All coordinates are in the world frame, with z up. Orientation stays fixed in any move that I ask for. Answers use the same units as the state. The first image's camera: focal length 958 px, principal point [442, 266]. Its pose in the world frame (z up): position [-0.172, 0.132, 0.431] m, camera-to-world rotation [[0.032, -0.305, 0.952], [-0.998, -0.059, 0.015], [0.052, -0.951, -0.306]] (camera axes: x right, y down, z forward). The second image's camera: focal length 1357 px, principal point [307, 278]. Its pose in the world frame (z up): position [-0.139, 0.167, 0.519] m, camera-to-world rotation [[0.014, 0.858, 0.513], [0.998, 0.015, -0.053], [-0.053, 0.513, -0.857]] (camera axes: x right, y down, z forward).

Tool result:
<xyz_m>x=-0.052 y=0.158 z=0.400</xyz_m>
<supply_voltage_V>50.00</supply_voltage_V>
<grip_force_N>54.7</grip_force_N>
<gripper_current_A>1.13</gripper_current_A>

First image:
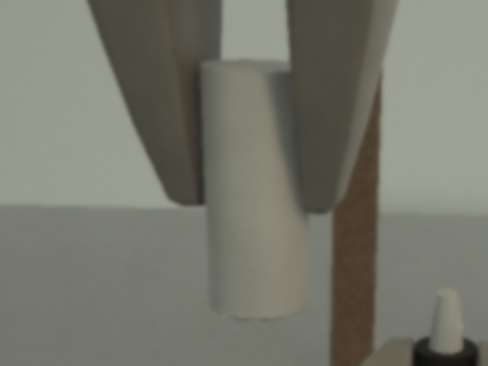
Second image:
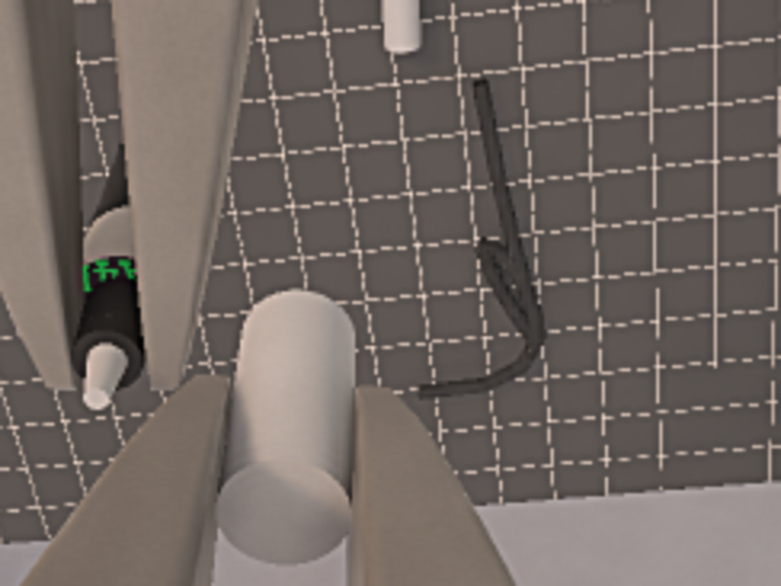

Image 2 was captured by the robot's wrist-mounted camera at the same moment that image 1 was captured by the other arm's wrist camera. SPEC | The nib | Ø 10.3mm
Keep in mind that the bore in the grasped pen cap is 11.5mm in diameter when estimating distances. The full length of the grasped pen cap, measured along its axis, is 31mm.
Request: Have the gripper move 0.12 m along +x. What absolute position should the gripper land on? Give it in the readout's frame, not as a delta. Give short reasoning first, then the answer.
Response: Now at x=-0.052 y=0.158 z=0.400
Move by x=0.120 y=0.000 z=0.000
x: -0.052 + 0.120 = 0.068
y: 0.158 + 0.000 = 0.158
z: 0.400 + 0.000 = 0.400
Answer: x=0.068 y=0.158 z=0.400

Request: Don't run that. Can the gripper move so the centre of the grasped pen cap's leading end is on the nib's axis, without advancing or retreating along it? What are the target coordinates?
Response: x=-0.042 y=0.133 z=0.400
